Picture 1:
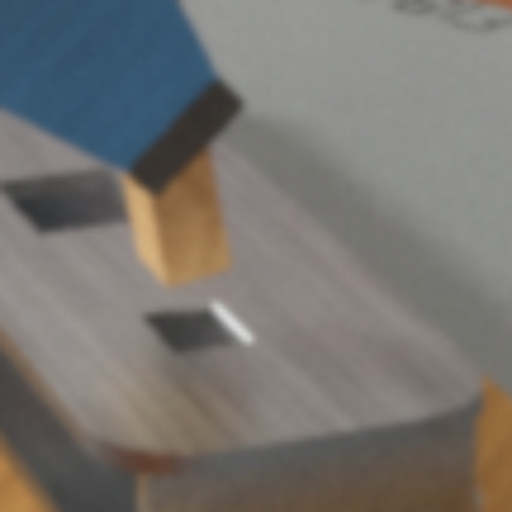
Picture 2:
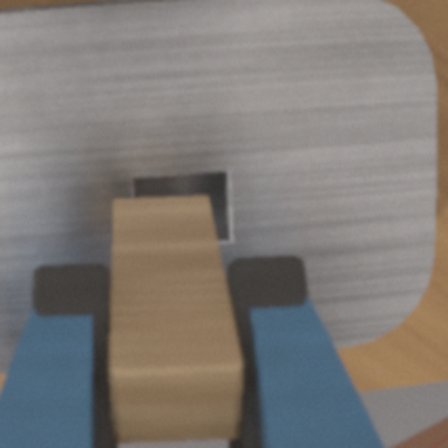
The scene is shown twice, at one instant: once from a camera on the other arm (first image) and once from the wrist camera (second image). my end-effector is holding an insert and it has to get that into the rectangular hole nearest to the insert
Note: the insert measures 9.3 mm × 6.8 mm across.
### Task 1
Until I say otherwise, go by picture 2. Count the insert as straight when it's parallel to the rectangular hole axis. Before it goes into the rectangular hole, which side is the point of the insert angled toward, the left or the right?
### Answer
It's angled toward the right.

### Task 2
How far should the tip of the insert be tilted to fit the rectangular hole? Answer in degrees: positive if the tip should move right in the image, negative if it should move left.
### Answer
-4°

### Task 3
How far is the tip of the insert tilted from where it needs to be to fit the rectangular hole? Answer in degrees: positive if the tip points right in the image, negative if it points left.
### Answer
+4°

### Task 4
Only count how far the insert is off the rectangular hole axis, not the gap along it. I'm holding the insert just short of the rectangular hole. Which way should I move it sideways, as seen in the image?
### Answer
Right.

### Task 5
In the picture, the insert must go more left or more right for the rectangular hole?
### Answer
More right

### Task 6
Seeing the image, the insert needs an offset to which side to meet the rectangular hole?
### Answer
The right

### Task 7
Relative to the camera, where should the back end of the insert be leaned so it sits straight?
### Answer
Toward the camera

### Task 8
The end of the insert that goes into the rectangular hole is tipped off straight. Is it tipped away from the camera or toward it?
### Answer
toward
